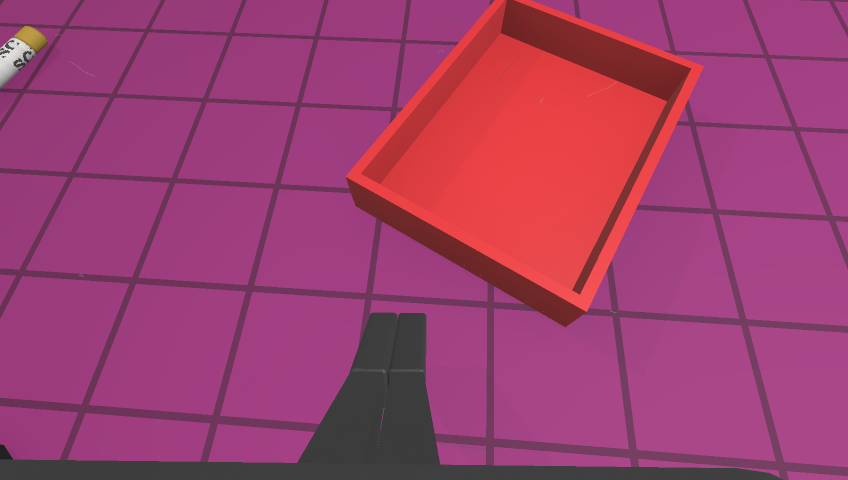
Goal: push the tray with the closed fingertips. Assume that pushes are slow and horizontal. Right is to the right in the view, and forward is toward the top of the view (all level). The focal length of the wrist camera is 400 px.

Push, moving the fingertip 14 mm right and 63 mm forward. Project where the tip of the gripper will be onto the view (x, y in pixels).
(439, 164)

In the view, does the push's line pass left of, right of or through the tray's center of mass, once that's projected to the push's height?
Left of it

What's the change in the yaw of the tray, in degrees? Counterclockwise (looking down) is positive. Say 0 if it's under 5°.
-13
